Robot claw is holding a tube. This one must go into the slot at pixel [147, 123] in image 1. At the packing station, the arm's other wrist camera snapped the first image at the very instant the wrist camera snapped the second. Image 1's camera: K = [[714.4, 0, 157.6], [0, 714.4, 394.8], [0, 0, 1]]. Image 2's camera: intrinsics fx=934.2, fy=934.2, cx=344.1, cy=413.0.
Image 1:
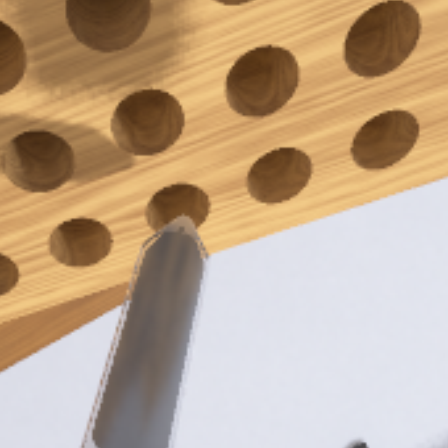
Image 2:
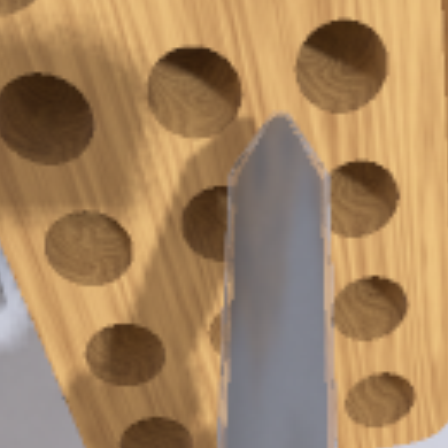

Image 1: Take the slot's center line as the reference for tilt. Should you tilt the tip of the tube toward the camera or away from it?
toward
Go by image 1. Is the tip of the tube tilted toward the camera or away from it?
away
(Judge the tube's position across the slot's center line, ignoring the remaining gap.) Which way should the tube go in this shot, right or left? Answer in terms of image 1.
It should go left.
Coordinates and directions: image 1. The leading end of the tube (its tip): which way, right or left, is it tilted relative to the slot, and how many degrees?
Right, 17°
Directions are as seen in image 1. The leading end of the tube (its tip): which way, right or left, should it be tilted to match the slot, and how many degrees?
Left, 17°
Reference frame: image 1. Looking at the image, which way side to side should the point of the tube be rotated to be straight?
Left
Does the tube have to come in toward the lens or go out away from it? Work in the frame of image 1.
in
